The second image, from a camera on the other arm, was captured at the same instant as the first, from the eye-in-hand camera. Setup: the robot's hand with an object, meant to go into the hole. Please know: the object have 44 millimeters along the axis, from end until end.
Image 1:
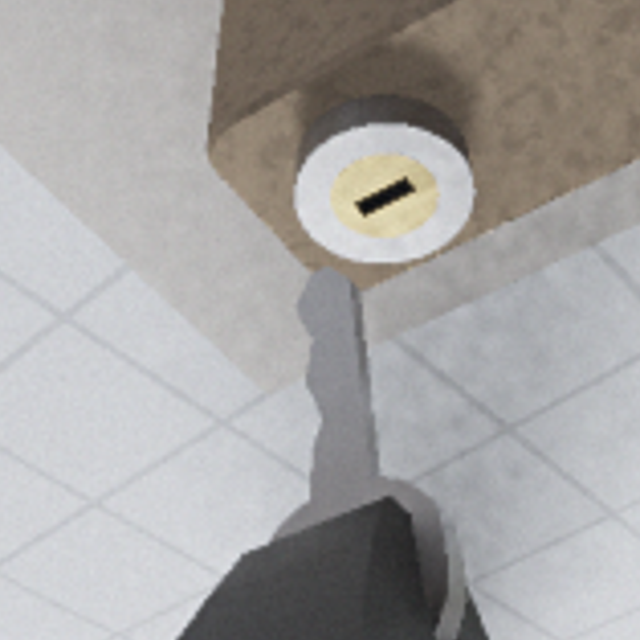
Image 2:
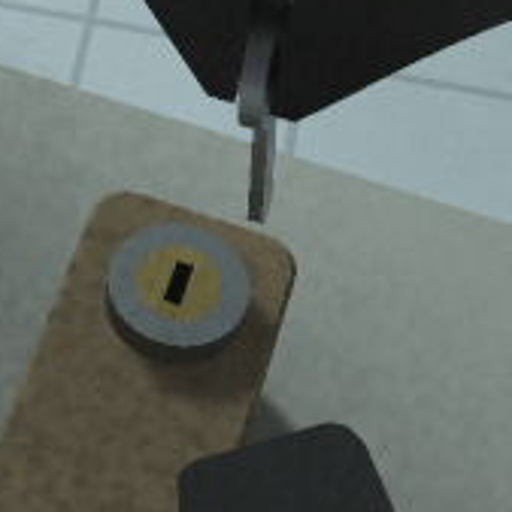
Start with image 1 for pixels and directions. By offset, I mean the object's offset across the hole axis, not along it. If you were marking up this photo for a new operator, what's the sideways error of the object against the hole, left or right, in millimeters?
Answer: Left, 6.6 mm

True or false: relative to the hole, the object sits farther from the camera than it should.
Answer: False

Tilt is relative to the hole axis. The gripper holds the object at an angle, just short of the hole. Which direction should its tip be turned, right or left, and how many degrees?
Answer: Right, 3 degrees

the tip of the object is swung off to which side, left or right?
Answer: left

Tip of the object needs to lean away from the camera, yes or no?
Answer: Yes
